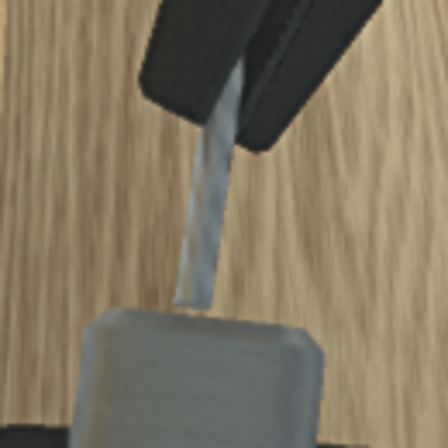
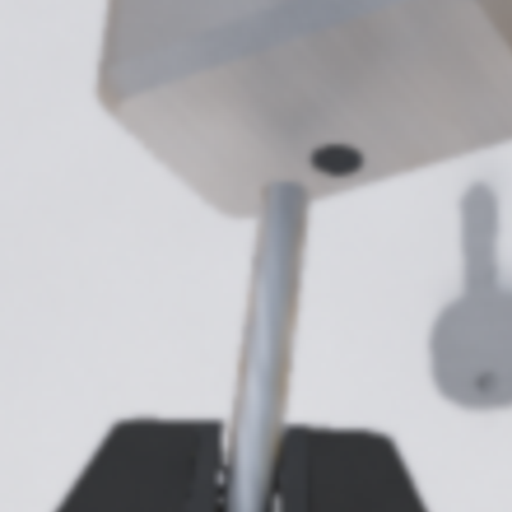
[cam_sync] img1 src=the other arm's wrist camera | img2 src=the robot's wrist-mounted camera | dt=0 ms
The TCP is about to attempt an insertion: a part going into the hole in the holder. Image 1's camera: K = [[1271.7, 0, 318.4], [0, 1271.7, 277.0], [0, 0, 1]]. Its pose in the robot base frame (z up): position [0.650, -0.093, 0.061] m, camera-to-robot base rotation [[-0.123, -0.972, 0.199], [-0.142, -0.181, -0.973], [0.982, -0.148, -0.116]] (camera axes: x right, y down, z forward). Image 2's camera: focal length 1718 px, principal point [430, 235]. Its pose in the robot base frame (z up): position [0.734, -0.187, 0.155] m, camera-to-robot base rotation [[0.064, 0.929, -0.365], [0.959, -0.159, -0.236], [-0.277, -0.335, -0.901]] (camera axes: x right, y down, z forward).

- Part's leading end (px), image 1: [192, 305]
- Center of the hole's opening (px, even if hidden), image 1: [166, 334]
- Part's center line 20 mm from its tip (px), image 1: [216, 140]
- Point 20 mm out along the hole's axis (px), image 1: [188, 160]
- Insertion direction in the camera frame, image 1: [-0.10, 0.98, -0.17]
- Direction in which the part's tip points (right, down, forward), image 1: [-0.11, 0.97, -0.22]
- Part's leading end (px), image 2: [286, 195]
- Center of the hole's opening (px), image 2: [337, 160]
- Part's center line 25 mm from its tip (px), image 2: [253, 465]
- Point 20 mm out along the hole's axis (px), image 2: [329, 364]
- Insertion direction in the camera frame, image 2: [0.00, -0.83, 0.56]
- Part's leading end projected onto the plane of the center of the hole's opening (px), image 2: [288, 157]
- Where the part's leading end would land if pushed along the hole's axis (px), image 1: [188, 340]
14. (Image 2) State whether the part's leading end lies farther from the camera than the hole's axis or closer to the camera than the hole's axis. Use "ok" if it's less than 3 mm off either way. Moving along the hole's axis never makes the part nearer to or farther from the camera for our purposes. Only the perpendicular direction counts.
ok
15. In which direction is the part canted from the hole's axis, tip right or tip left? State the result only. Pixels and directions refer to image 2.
Right
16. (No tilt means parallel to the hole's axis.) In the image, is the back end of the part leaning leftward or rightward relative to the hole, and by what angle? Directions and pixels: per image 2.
Leftward, 3°
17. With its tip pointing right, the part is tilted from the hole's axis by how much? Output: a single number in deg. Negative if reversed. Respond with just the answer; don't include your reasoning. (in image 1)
-1
